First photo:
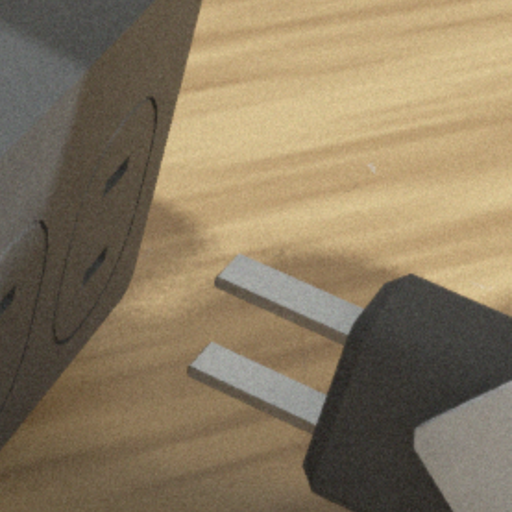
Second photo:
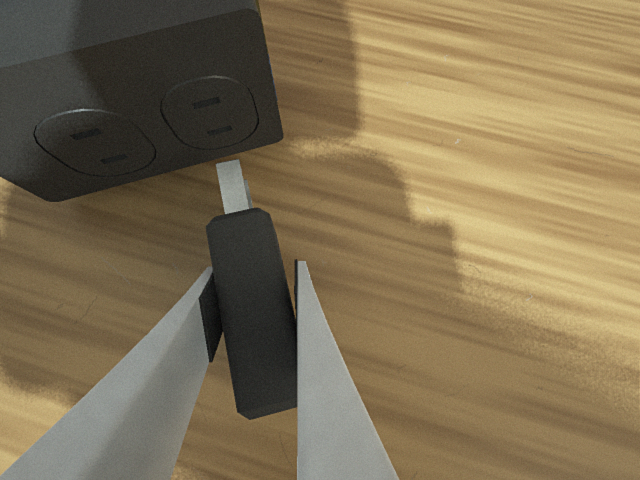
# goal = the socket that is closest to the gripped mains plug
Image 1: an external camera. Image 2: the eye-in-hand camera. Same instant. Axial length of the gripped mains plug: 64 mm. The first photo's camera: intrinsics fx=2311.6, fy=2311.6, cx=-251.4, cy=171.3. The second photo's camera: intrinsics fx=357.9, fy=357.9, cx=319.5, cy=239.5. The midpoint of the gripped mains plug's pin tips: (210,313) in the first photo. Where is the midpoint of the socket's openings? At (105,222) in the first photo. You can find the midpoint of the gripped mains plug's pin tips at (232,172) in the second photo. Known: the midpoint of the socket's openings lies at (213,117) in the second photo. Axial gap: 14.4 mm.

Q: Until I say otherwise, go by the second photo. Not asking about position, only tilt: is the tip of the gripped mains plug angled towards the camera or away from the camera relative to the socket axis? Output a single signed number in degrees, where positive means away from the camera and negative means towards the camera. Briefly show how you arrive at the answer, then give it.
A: If it were straight, the gripped mains plug would be seen about 60° from end-on
It's seen about 62° from end-on
Its tail end leans 62 - 60 = 2° away from the camera, so its tip points towards the camera
Answer: -2
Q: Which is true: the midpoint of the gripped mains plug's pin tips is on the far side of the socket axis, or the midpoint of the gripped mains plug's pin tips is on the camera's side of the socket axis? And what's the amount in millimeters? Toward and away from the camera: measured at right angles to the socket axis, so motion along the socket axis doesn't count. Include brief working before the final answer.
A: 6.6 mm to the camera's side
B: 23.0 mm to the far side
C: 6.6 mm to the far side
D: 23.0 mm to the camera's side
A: The second photo: tip at (232,172), socket at (213,117)
The first photo: tip at (210,313), socket at (105,222)
Let g be the gap along the axis, d the offset away from the second photo's camera, and s the offset to the right in the second photo
s ≈ 1.4 mm
In the second photo it looks 15.4 mm out along the axis: 0.79 g + 0.62 d = 15.4
In the first photo it looks 5.3 mm across the axis (down is positive): 0.9 d - 0.44 s = 5.3
Solving: g = 14.3 mm, d = 6.6 mm
Answer: C
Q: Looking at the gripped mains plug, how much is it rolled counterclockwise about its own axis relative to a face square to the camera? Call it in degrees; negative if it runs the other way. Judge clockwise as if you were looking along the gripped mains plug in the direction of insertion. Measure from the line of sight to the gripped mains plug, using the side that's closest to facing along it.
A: +7
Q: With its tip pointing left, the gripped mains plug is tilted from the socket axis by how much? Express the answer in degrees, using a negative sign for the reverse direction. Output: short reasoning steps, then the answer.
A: Tip at (232,172)
50 mm back along its center line: (267,346)
If it were straight, that would be at (276,344)
The difference has a component of 9.6 px left
At about 4.05 px/mm, that's 9.6 / 4.05 = 2.4 mm
Its tail end leans asin(2.4 / 50) = 3° that way, so its tip points right
Answer: -3
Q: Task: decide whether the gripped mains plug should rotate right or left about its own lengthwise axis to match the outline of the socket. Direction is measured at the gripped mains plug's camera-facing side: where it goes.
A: Left
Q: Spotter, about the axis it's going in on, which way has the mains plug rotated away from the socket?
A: Clockwise
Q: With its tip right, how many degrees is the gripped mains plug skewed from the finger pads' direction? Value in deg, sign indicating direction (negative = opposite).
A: -10
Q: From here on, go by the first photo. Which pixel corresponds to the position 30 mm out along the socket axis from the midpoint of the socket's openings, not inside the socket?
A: (352,321)
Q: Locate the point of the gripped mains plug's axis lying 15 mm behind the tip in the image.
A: (331,369)
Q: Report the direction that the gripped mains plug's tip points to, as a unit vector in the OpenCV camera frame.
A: [-0.83, -0.39, 0.39]
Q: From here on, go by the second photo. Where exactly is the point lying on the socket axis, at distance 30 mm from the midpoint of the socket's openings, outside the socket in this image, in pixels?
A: (237,212)
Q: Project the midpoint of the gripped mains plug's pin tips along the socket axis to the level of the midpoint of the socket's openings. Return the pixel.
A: (221,131)
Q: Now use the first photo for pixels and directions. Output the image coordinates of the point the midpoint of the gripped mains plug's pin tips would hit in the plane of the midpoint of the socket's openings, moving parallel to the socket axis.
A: (95,267)
